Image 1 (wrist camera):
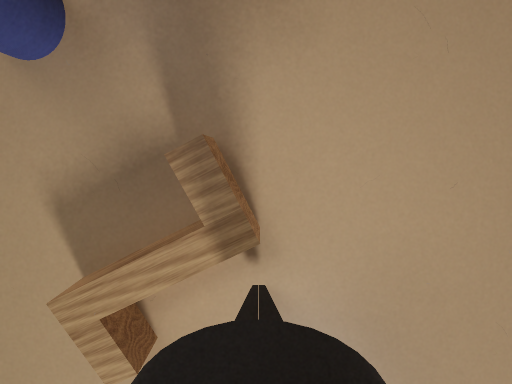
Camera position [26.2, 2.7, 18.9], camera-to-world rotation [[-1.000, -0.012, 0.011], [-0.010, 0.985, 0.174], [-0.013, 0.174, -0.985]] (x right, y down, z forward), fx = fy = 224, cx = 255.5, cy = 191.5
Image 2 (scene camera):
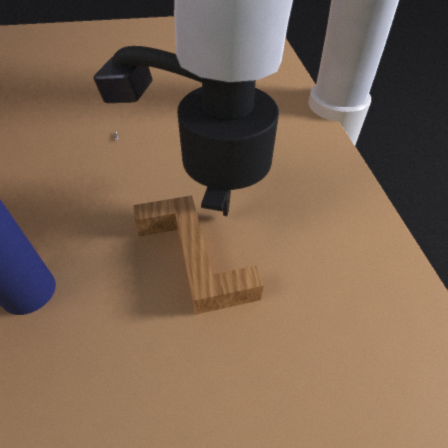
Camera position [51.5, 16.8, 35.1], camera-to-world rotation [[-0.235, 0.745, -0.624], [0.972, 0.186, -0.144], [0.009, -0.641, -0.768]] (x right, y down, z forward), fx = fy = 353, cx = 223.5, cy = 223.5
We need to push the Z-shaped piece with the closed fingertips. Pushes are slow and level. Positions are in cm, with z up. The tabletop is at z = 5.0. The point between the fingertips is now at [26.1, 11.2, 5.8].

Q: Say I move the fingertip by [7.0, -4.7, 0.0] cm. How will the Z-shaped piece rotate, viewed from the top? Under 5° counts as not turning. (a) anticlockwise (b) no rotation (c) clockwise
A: a

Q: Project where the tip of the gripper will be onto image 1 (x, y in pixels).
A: [144, 215]

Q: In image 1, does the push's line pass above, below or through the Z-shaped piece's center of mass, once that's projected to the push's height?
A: Above it
